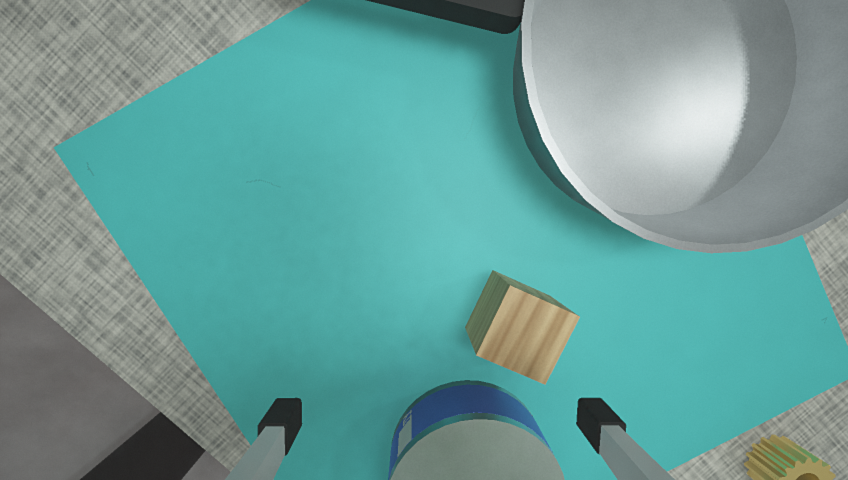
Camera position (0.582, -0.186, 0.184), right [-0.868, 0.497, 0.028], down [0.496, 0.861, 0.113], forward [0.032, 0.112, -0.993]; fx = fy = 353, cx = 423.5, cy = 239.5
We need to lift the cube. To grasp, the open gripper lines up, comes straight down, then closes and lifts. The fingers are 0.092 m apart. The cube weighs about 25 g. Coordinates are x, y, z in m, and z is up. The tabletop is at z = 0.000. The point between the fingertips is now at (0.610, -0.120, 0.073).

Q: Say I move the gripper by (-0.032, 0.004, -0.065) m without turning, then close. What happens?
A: It's held firmly, and lifts cleanly.
